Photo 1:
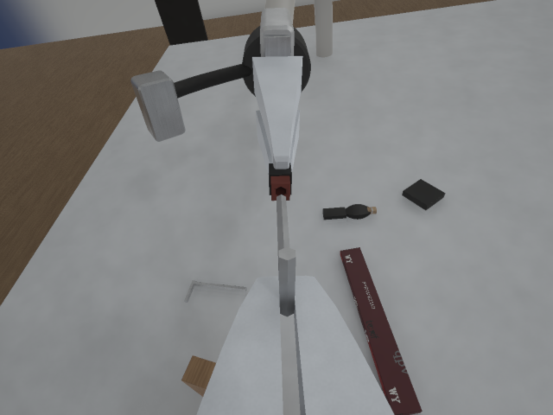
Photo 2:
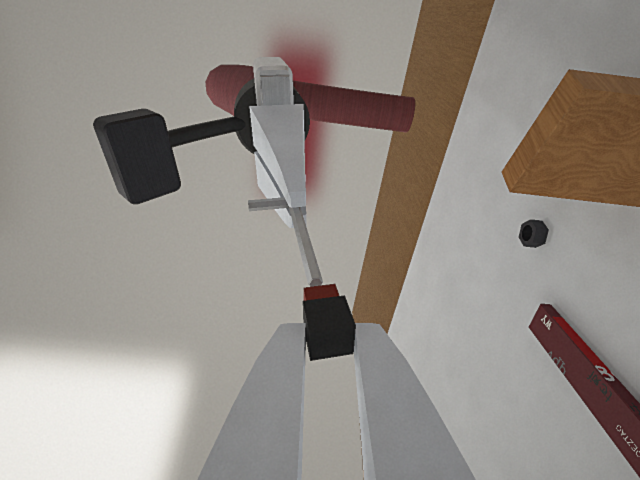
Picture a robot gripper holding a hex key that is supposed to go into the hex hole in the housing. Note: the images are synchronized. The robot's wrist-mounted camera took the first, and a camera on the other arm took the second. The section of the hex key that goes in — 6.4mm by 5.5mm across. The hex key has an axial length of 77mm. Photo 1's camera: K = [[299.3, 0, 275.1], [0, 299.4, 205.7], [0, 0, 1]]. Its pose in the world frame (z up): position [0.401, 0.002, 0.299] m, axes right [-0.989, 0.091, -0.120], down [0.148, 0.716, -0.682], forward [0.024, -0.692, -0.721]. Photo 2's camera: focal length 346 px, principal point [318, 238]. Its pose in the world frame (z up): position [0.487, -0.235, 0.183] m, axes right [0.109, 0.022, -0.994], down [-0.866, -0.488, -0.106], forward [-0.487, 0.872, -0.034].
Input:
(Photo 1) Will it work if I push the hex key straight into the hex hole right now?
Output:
Yes. It's lined up and straight, so slide it straight in.
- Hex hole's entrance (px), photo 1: [280, 192]
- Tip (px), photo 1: [281, 198]
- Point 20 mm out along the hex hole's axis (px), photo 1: [281, 211]
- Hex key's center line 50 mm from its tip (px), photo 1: [284, 260]
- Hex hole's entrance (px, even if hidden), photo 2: [319, 295]
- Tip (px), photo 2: [315, 283]
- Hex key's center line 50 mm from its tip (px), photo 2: [298, 222]
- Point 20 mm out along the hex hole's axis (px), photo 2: [310, 264]
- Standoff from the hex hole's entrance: 7.4 mm
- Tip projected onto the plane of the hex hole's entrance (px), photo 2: [319, 295]
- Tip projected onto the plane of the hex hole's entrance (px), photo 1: [280, 192]
